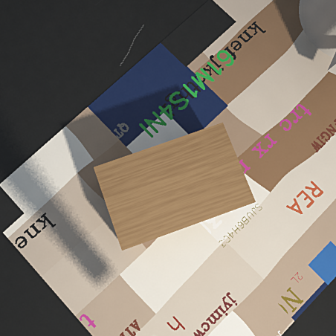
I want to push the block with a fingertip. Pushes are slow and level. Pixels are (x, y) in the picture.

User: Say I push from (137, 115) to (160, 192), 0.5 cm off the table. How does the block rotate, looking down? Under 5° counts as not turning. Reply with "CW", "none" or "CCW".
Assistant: CCW
